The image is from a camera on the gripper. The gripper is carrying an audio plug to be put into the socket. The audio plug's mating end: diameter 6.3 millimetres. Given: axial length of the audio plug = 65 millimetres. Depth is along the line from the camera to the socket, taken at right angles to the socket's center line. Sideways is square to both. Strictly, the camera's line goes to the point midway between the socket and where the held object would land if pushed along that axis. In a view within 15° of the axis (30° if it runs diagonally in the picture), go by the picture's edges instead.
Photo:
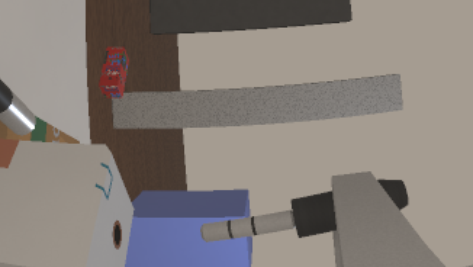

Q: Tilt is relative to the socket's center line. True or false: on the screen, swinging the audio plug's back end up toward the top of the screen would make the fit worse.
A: True

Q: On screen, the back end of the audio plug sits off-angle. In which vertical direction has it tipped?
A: Up

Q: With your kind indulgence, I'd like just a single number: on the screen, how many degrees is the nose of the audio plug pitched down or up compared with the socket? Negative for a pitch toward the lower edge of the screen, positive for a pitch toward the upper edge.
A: -6.3°

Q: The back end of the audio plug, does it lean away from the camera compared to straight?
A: No

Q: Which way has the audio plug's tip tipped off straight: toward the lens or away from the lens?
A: Away from the lens, by 6.0°.

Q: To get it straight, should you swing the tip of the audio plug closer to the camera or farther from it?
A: closer

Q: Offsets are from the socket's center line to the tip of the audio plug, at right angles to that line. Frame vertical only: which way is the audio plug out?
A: Toward the top

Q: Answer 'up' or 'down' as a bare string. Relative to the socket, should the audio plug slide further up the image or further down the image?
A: down

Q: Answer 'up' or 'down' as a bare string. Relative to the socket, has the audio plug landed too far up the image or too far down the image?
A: up
